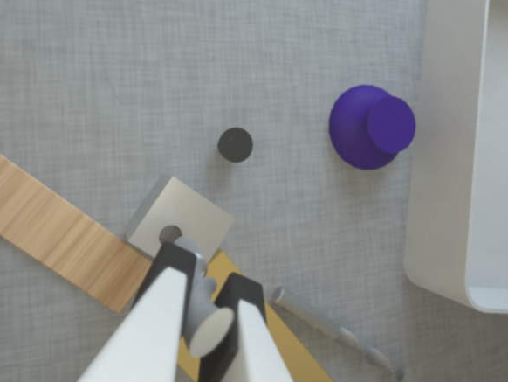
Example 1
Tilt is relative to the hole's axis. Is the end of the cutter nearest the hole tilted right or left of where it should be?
right

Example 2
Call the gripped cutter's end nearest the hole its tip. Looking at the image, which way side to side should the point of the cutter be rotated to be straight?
Left

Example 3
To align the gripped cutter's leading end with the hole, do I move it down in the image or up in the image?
up

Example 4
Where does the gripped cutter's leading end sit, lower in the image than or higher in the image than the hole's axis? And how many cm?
0.26 cm lower

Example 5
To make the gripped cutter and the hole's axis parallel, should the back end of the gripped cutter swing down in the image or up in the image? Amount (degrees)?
4° down

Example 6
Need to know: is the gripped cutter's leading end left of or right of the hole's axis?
right

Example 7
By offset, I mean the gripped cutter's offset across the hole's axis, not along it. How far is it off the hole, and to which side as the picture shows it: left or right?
4.1 mm to the right
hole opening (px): [170, 236]
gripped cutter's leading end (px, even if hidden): [184, 248]
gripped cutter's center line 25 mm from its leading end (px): [187, 257]
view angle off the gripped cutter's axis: 9°
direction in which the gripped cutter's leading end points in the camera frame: [-0.20, 0.14, 0.97]

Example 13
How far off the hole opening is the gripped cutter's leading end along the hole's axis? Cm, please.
Hard to tell from nearly end-on: roughly 0.00 to 2.20 cm. A side view would help.
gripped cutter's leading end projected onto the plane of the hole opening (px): [179, 241]
